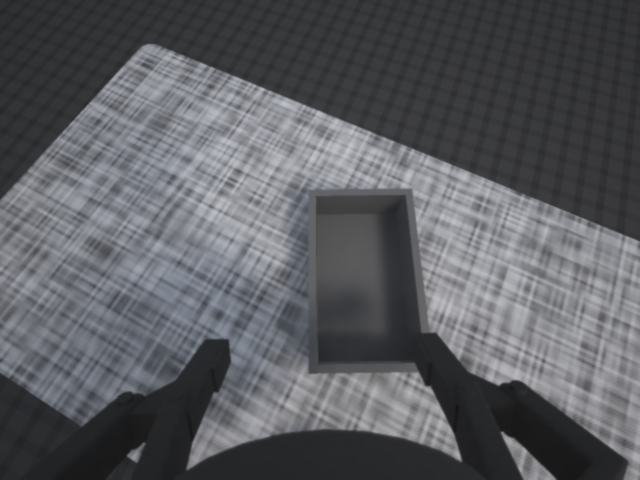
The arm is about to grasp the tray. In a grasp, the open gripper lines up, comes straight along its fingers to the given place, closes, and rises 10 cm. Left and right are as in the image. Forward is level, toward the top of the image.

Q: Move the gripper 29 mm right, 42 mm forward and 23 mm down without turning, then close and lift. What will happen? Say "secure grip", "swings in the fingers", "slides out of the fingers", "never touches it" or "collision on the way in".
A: secure grip
